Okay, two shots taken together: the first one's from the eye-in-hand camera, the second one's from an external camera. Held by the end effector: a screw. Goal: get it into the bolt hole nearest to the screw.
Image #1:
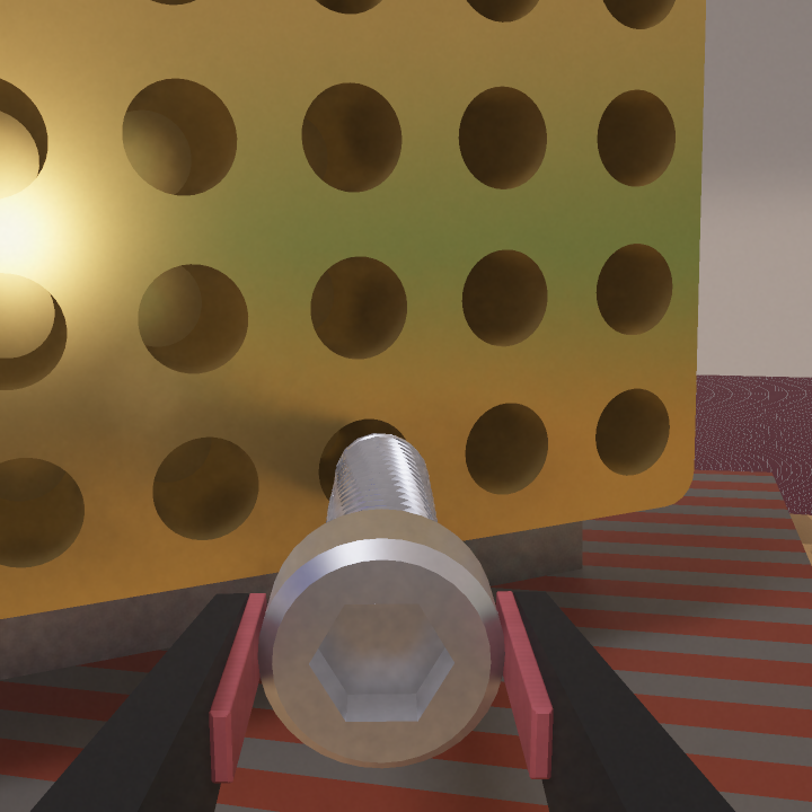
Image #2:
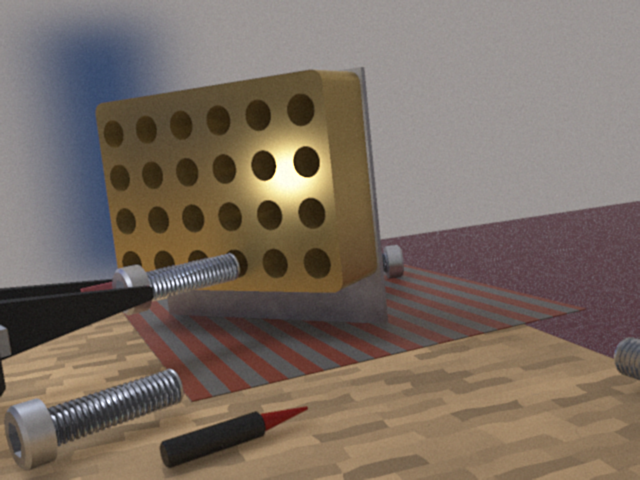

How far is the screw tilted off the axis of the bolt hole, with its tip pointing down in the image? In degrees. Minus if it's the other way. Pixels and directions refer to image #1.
-1

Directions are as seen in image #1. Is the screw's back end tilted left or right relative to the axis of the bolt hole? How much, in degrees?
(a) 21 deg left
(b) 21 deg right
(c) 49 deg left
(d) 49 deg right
a

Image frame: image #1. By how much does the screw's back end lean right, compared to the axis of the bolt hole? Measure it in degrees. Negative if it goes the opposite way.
-21

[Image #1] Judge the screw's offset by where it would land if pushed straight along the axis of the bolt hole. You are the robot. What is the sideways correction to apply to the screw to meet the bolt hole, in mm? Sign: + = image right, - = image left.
-1 mm

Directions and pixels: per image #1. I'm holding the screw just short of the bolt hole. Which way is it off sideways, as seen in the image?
Right.

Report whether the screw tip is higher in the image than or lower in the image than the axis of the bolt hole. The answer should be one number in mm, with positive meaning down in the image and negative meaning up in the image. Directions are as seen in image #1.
+1

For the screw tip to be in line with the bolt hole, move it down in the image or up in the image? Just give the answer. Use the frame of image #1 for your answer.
up
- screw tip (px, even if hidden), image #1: (381, 477)
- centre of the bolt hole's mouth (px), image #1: (366, 467)
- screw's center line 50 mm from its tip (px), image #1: (381, 562)
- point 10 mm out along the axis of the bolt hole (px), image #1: (383, 478)
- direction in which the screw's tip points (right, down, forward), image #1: [-0.03, -0.20, 0.98]
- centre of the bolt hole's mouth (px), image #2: (235, 263)
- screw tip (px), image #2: (232, 266)
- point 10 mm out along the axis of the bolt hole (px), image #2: (227, 266)
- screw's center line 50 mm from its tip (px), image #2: (170, 281)
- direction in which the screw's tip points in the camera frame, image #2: [0.77, -0.18, 0.61]
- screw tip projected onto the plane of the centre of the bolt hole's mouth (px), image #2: (237, 265)
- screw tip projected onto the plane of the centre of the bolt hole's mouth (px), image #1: (372, 471)
